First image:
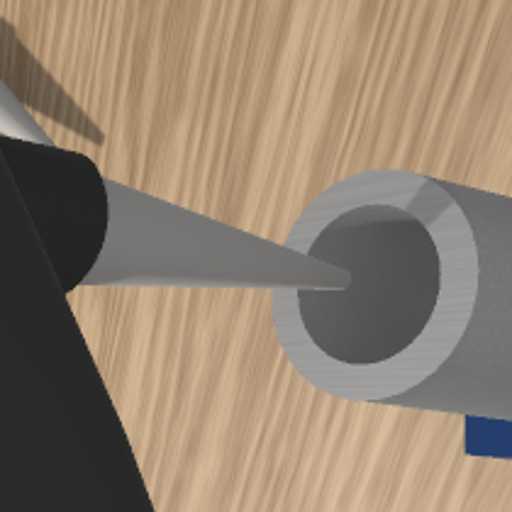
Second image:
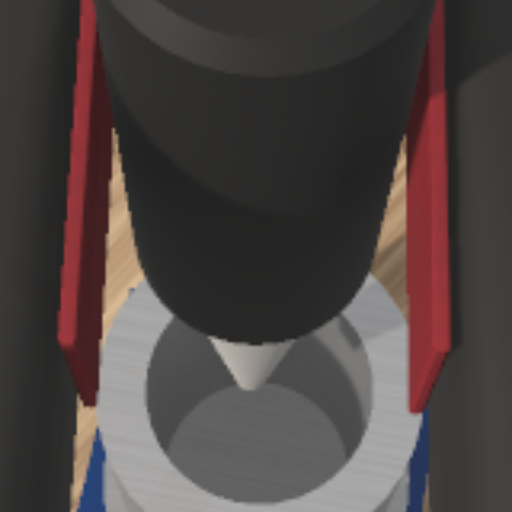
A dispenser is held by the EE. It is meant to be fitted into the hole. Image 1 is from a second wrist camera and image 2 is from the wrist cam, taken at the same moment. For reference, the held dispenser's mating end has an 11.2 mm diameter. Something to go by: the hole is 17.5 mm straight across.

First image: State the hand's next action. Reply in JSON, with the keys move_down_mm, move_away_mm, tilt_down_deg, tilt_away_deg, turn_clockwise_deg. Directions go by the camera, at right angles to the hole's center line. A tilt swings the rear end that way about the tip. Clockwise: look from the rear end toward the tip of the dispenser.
{"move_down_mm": 0.0, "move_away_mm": -0.8, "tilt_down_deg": 0, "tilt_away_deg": 0, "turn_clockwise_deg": 0}
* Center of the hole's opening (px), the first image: [363, 284]
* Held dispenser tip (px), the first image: [342, 279]
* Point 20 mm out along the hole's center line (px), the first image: [220, 256]
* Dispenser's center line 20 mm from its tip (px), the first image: [198, 252]
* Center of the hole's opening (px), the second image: [259, 388]
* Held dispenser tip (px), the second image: [250, 376]
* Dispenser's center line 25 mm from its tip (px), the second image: [254, 283]
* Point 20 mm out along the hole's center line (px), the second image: [262, 319]
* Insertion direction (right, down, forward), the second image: [-0.02, 0.41, 0.91]
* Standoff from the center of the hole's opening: 2.3 mm
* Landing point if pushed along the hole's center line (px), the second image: [250, 383]
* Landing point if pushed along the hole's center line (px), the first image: [357, 282]

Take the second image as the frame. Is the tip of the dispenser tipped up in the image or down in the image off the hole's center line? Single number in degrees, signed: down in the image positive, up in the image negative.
0

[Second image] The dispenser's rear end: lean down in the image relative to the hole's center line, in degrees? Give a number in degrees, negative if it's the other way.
0
